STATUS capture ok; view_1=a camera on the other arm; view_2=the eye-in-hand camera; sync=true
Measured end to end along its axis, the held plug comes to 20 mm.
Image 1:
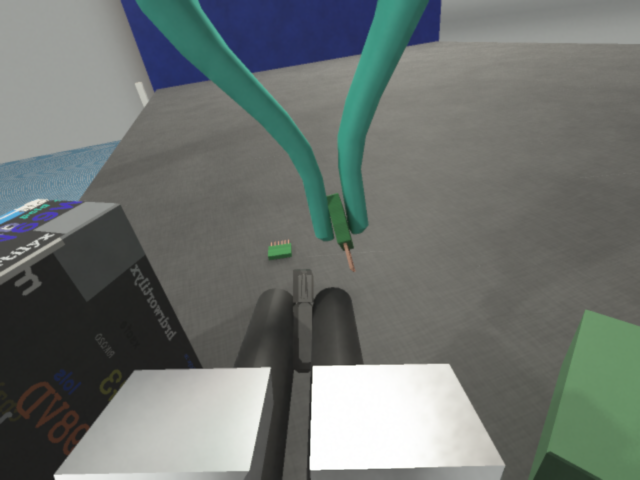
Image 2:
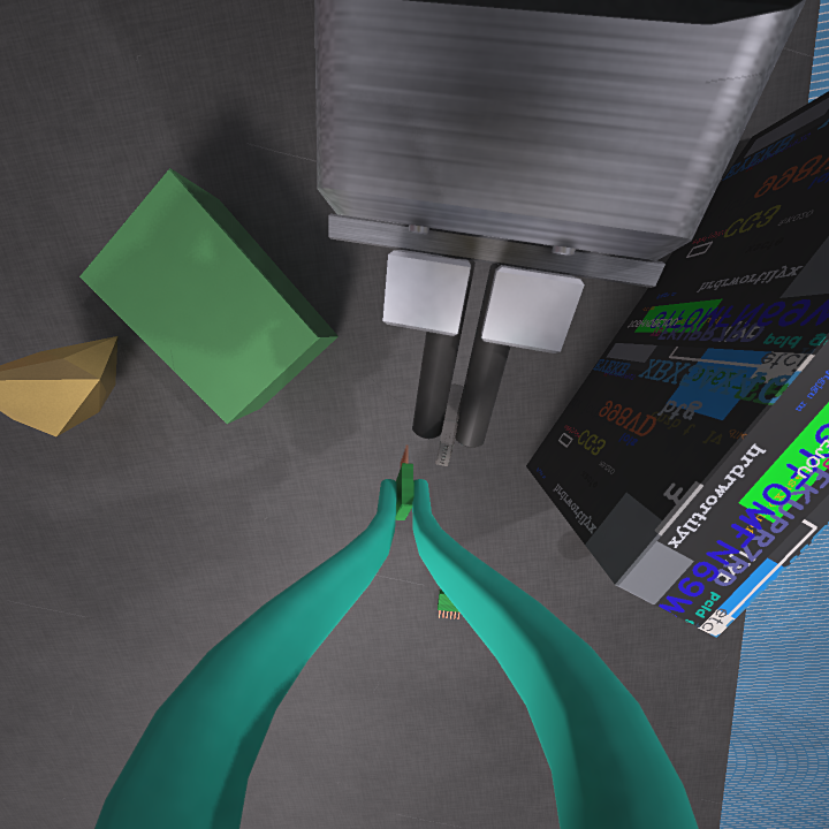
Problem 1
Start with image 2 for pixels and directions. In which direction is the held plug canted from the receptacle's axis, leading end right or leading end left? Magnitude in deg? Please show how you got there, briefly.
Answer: Leading end at [404, 454]
20 mm back along its center line: [403, 513]
If it were straight, that would be at [389, 511]
The difference has a component of 14.2 px right
At about 3.25 px/mm, that's 14.2 / 3.25 = 4.4 mm
Its back end leans asin(4.4 / 20) = 13° that way, so its leading end points left
=> Left, 13 degrees
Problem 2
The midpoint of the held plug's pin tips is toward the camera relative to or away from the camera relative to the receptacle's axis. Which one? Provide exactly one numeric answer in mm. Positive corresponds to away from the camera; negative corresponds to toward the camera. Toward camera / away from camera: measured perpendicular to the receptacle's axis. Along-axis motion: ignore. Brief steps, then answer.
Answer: Image 2: leading end at [404, 454], receptacle at [444, 455]
Image 1: leading end at [353, 270], receptacle at [304, 272]
Let g be the gap along the axis, d the offset away from image 2's camera, and s the offset to the right in image 2
s ≈ -13.1 mm
In image 2 it looks 2.2 mm out along the axis: 0.9 g + 0.44 d + 0.03 s = 2.2
In image 1 it looks 0.3 mm out along the axis: 1.0 g - 0.09 d - 0.01 s = 0.3
Solving: g = 0.6 mm, d = 4.7 mm
=> 4.7
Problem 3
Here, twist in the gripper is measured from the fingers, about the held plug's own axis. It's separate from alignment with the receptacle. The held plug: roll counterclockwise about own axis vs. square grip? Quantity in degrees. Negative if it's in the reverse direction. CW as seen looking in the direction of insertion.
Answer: -9
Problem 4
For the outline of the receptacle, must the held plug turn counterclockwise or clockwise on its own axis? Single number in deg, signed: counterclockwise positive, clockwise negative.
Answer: 9
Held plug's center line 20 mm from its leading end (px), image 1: [335, 202]
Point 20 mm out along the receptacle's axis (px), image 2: [433, 515]
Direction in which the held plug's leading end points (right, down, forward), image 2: [-0.01, -0.84, 0.54]
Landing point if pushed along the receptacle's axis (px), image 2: [404, 452]
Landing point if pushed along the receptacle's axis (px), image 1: [353, 272]
